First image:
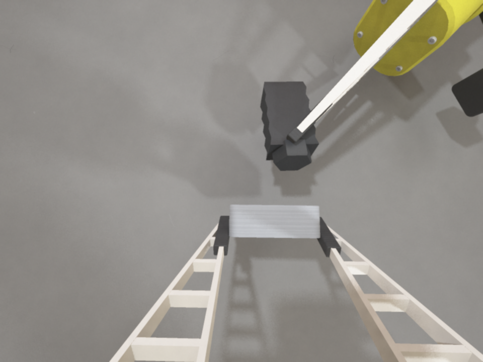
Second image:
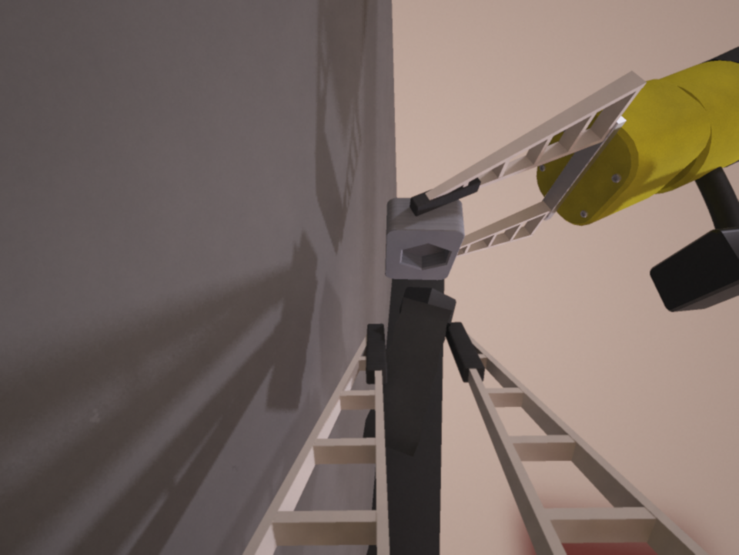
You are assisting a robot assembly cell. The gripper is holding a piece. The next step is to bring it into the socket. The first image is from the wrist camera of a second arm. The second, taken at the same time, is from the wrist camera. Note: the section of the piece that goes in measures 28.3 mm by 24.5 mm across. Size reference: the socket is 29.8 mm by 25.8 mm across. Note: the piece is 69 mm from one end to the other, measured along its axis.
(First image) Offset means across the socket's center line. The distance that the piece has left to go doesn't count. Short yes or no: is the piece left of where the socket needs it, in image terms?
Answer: No
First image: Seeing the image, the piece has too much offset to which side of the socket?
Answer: The right
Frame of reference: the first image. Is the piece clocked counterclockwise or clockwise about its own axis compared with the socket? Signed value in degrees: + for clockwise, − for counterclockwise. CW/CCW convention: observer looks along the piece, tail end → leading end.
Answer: -4
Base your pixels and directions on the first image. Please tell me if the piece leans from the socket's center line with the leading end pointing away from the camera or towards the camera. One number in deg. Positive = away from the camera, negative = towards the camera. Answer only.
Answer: -15
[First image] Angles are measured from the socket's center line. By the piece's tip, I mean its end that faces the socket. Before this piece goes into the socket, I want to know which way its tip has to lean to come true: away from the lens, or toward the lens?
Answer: Away from the lens
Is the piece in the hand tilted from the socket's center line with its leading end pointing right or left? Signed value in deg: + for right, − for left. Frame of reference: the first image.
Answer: 6
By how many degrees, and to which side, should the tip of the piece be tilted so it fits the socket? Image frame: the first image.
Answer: 6° to the left
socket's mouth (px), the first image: [272, 205]
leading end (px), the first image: [292, 163]
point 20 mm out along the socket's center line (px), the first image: [272, 177]
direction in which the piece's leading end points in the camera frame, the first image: [0.05, 0.92, -0.40]
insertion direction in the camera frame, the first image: [-0.01, 0.99, -0.13]
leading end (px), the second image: [430, 297]
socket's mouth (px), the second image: [424, 257]
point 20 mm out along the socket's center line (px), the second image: [425, 290]
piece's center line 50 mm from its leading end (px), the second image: [402, 399]
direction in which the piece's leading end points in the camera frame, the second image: [0.31, -0.89, 0.33]
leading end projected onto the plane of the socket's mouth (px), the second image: [428, 244]
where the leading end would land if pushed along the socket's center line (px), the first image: [293, 205]
